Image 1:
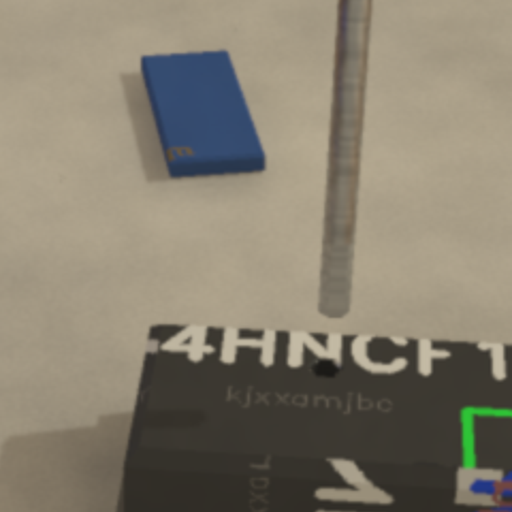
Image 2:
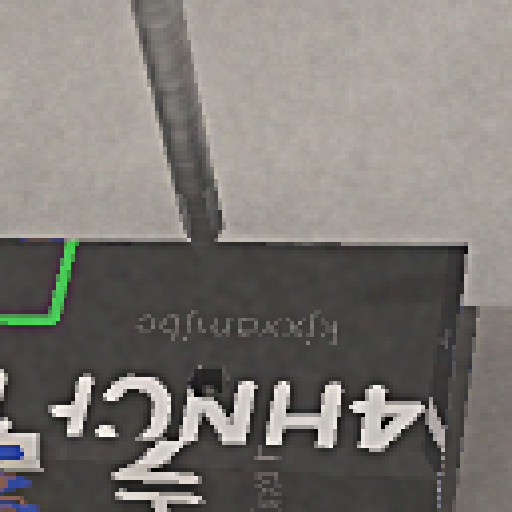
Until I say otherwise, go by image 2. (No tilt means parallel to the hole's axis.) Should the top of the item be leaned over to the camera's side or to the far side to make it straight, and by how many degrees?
To the far side, 13 degrees.

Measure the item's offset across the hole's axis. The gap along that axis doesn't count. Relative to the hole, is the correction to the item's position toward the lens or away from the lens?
Toward the lens

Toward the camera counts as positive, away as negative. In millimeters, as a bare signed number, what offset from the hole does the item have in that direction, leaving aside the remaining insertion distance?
-7.5

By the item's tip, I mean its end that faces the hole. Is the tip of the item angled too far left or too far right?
Too far right

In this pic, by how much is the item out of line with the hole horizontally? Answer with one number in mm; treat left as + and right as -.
-1.2 mm

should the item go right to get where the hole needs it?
no
